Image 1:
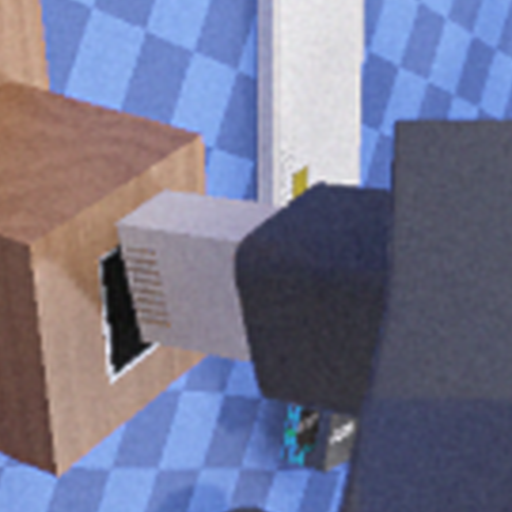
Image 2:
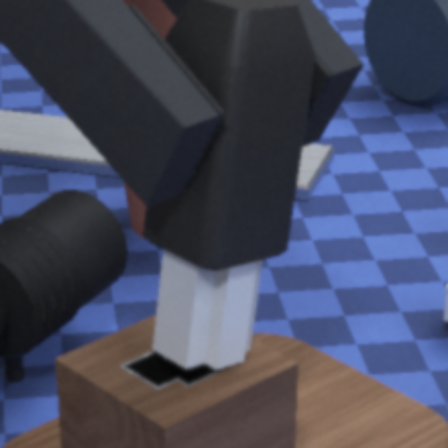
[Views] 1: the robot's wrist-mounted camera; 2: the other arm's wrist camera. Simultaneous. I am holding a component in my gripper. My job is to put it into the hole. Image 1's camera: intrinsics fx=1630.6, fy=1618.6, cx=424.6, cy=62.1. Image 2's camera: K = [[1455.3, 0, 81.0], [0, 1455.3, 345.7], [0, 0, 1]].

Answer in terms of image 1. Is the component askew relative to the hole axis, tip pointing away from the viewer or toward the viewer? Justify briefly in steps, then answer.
If it were straight, the component would be seen about 56° from end-on
It's seen about 50° from end-on
Its rear end leans 56 - 50 = 6° toward the viewer, so its tip points away from the viewer
Answer: away
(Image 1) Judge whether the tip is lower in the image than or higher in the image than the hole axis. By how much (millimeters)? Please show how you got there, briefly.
Tip at (151, 265), hole at (132, 301)
Gap along the axis ≈ 1.0 mm
Pushed straight in, it lands at (142, 262)
Its miss has a component of 40.1 px toward the top of the picture
Scale that way ≈ 11.5 px/mm
Offset = 40.1 / 11.5 = 3.5 mm
Answer: 3.5 mm higher
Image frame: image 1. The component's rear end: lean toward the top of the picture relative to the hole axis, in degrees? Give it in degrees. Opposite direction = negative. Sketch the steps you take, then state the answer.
Tip at (151, 265)
20 mm back along its center line: (340, 296)
If it were straight, that would be at (344, 329)
The difference has a component of 29.6 px toward the top of the picture
At about 12.32 px/mm, that's 29.6 / 12.32 = 2.4 mm
Its rear end leans asin(2.4 / 20) = 7° that way, so its tip points toward the bottom of the picture
Answer: 7
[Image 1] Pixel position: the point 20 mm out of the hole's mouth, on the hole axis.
(323, 367)
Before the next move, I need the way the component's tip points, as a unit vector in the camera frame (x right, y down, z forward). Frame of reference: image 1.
[-0.85, -0.06, 0.52]
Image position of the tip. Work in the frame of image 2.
(201, 351)
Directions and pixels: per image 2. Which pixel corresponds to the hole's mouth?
(175, 360)
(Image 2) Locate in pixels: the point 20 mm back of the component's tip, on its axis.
(219, 209)
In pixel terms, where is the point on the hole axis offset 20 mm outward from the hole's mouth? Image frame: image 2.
(173, 225)
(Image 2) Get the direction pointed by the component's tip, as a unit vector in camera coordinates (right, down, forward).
[-0.08, 0.90, 0.42]
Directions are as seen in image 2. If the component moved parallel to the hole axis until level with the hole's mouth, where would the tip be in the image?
(201, 357)
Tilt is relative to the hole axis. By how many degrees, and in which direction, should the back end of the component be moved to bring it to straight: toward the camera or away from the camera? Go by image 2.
6°, toward the camera
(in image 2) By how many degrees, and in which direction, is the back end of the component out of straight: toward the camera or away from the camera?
6°, away from the camera
